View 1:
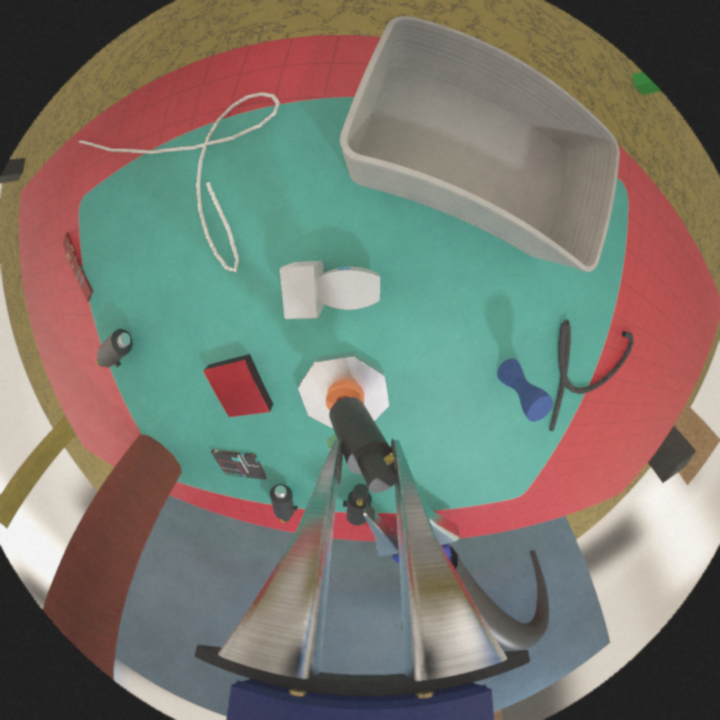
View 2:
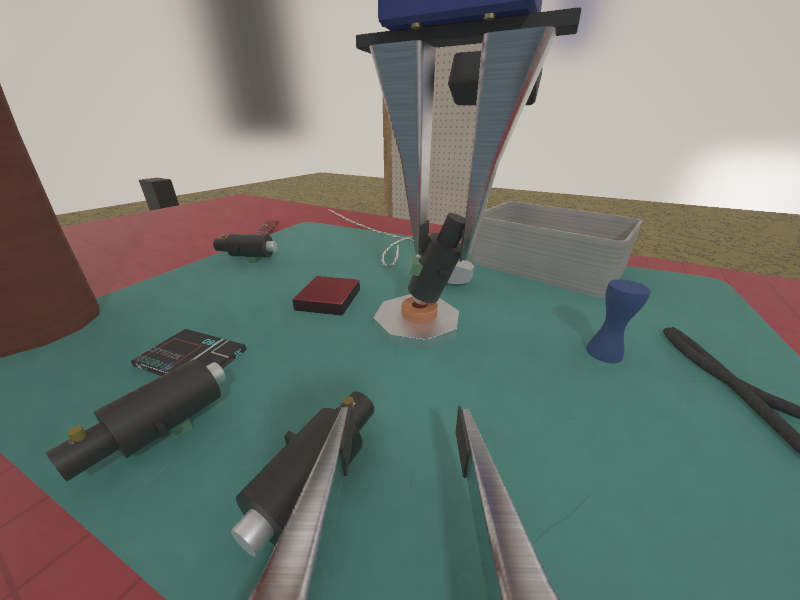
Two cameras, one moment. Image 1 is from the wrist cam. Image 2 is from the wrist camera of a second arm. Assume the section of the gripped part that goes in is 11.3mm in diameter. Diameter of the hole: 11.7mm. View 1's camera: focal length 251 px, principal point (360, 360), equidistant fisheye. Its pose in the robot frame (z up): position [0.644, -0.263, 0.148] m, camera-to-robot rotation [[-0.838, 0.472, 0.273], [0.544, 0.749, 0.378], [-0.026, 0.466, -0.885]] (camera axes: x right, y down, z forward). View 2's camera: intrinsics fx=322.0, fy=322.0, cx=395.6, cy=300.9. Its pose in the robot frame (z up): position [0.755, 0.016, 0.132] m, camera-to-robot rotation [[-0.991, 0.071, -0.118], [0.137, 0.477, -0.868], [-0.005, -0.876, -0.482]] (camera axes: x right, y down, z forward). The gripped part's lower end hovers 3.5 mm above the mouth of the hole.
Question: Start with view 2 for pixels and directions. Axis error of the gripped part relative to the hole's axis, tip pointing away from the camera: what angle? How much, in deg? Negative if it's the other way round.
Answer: 5
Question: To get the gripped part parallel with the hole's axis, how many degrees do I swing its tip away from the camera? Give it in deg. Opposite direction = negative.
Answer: -5
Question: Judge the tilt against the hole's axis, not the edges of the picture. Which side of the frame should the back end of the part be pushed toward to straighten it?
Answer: Left
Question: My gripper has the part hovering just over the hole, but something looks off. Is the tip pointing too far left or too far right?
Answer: Too far left.
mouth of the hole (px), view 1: (344, 403)
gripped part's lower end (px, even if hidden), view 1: (344, 406)
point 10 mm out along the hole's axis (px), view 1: (343, 412)
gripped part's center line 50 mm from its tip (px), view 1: (371, 461)
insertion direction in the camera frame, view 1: [0.03, -0.47, 0.88]
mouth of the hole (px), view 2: (419, 304)
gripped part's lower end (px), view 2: (419, 300)
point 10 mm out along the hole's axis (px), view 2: (420, 292)
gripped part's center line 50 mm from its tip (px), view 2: (448, 239)
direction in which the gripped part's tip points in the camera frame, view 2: [-0.32, 0.77, 0.56]
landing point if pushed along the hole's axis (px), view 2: (419, 304)
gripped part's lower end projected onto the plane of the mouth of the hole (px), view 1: (344, 403)
